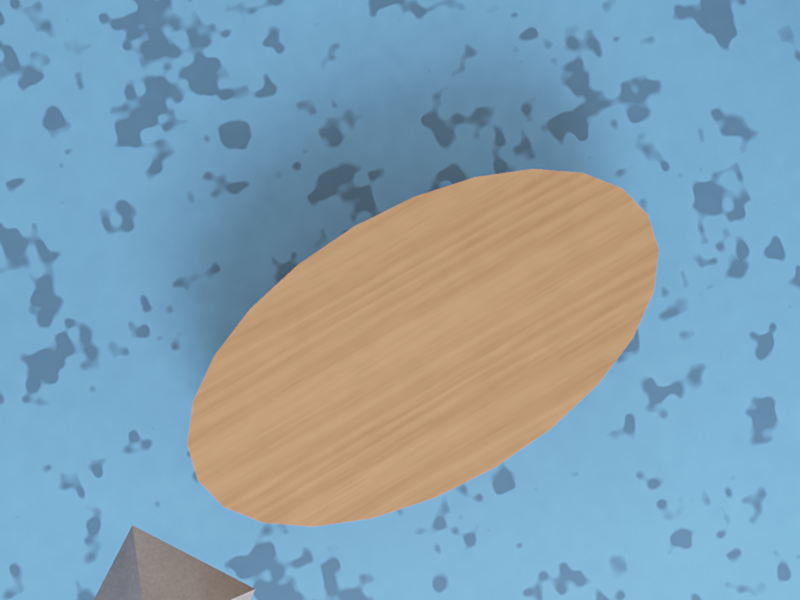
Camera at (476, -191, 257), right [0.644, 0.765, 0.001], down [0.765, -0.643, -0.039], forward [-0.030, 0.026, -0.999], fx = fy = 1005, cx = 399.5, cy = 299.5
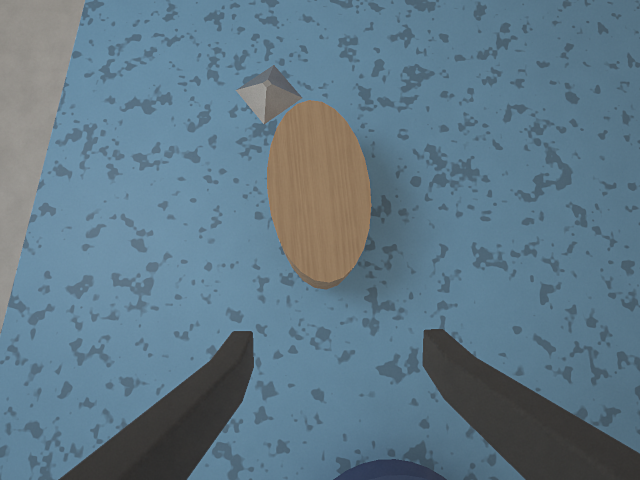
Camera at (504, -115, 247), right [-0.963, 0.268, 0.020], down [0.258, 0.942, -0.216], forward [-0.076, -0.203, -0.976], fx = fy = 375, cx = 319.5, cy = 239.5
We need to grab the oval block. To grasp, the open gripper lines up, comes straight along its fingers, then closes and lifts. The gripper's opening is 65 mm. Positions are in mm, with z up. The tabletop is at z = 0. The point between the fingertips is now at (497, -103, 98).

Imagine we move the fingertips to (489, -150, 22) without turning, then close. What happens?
It's held firmly, and lifts cleanly.

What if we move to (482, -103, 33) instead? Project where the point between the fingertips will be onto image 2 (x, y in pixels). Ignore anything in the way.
(357, 333)

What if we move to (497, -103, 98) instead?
(339, 349)
